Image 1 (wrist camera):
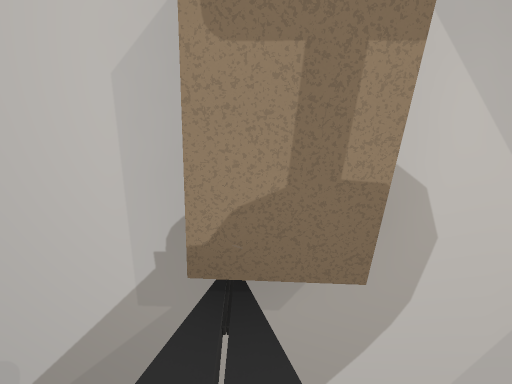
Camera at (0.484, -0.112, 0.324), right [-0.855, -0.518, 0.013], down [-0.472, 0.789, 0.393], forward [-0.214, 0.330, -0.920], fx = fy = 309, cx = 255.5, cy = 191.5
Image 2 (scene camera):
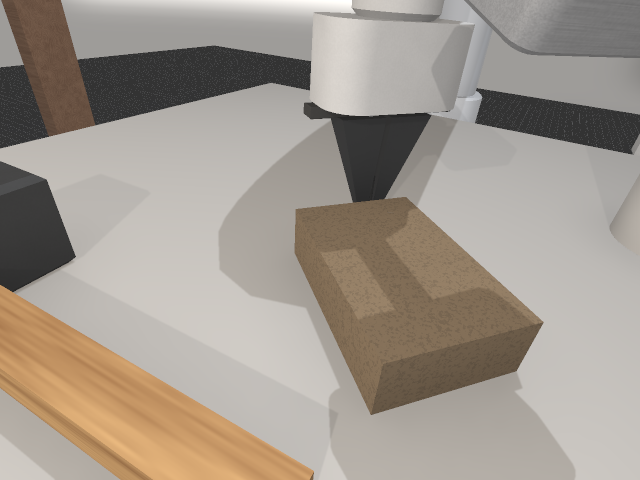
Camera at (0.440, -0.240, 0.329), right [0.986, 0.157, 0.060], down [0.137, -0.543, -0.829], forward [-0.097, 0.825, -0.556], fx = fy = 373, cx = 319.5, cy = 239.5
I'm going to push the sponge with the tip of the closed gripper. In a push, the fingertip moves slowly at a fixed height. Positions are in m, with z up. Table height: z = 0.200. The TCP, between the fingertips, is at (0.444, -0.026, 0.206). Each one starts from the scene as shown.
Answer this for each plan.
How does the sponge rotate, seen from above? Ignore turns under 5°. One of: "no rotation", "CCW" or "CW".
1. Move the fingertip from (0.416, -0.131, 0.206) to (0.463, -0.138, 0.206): CCW
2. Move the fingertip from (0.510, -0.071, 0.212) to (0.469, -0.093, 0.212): no rotation
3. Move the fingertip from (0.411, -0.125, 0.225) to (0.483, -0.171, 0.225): CCW
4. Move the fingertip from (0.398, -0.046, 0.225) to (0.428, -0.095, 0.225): CCW
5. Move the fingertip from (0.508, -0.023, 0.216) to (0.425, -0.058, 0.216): CCW
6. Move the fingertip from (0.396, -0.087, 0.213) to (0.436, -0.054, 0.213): CW
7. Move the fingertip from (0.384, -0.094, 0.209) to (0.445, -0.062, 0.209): CW
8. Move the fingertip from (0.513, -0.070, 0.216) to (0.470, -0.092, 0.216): no rotation
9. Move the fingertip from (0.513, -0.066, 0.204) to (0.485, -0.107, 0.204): CW
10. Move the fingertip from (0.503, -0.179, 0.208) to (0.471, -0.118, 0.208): no rotation
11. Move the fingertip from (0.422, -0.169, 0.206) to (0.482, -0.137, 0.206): CCW
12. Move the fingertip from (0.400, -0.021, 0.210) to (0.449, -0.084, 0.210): no rotation
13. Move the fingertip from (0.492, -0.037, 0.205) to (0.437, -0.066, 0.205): CCW
